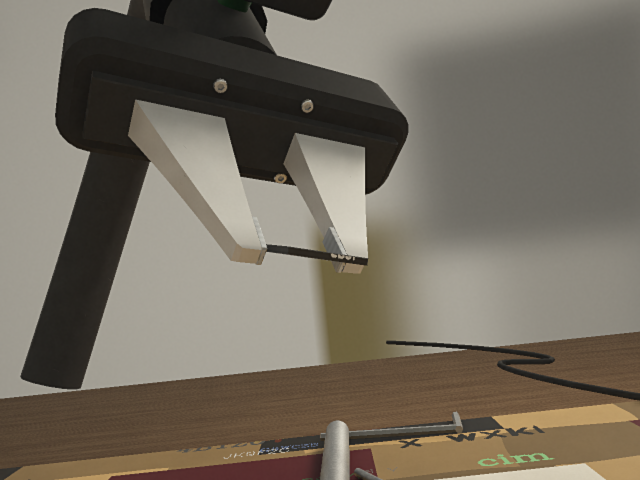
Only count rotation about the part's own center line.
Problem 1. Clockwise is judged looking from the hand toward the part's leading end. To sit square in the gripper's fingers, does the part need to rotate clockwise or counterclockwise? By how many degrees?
clockwise, 2°

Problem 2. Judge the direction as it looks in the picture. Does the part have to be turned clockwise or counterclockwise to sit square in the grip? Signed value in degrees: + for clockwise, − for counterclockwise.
-2
